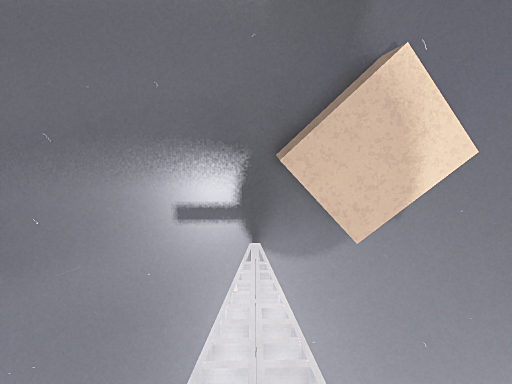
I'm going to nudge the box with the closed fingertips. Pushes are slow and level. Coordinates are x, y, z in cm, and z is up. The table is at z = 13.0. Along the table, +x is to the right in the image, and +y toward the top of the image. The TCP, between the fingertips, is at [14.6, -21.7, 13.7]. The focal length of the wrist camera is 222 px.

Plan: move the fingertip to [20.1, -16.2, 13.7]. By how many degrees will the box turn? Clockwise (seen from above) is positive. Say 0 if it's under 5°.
0
